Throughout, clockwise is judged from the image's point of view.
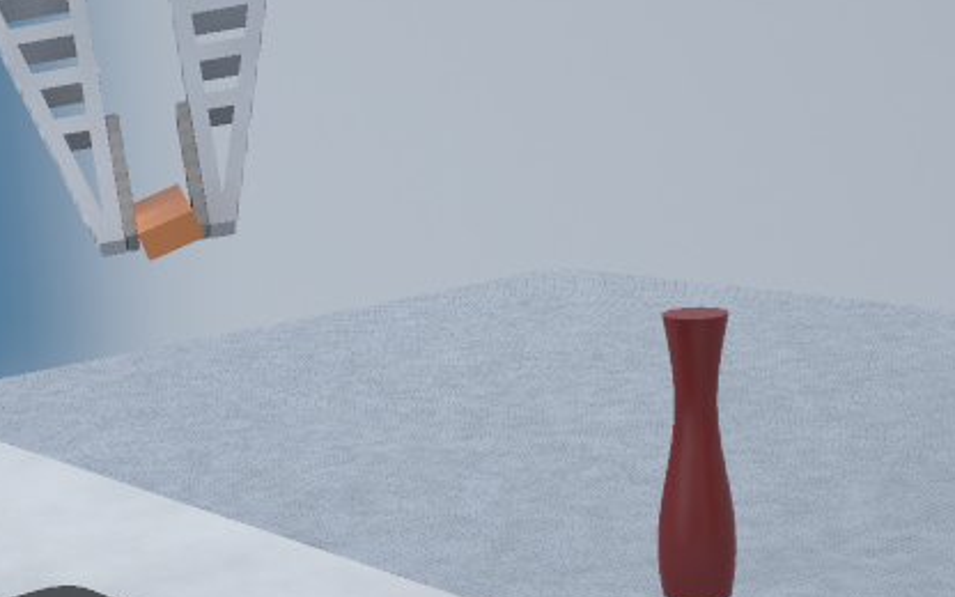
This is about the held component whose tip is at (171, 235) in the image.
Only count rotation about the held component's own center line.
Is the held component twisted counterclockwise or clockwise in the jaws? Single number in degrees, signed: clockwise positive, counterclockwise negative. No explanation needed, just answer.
-14
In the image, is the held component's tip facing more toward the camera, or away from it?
toward
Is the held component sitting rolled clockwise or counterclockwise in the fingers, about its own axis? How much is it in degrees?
counterclockwise, 14 degrees
